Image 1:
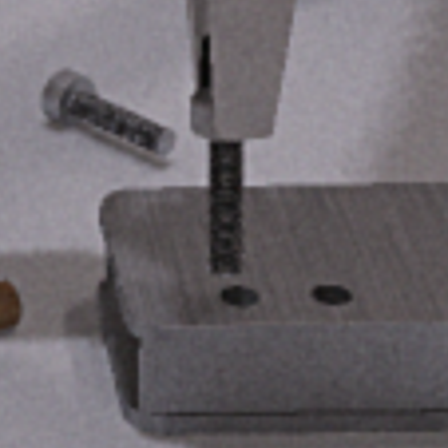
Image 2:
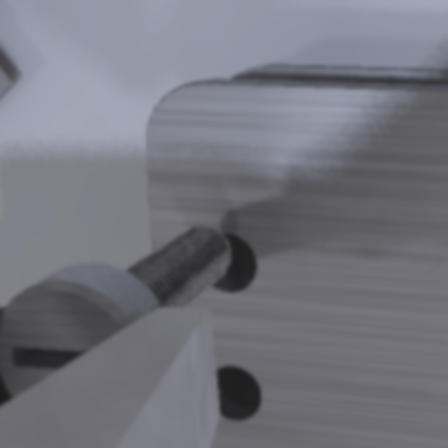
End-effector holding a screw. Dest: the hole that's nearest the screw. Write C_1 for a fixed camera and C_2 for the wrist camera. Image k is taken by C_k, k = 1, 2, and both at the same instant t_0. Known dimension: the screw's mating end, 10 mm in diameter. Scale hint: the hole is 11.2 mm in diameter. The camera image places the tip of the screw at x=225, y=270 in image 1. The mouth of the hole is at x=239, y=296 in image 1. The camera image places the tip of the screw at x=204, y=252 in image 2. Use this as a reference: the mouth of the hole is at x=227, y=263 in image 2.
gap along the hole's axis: 8.6 mm

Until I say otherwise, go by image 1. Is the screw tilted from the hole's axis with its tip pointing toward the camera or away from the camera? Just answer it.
toward

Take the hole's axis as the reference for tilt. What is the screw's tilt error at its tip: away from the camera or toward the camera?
The tip is off by 5° toward the camera.
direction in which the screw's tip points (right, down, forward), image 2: [0.11, -0.22, 0.97]

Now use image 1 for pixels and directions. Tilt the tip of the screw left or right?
Left

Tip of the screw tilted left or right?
Right
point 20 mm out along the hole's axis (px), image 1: x=243, y=233
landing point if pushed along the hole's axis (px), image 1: x=224, y=297

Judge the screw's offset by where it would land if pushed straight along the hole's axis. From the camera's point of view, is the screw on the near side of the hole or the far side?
The near side.

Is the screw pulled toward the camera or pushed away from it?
pulled
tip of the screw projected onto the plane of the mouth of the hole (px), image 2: x=224, y=239
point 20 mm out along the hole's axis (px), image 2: x=179, y=298
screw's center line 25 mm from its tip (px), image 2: x=149, y=294
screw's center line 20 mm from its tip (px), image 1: x=225, y=204

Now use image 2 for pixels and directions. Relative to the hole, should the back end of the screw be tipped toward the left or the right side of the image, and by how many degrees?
Toward the left side, 6 degrees

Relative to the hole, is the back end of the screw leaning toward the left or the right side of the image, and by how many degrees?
Toward the right side, 6 degrees

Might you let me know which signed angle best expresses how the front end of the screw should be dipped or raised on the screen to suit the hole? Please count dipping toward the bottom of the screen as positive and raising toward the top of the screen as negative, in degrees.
-2°

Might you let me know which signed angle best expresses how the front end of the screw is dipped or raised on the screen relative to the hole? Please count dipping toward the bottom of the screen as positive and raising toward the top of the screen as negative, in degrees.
+2°
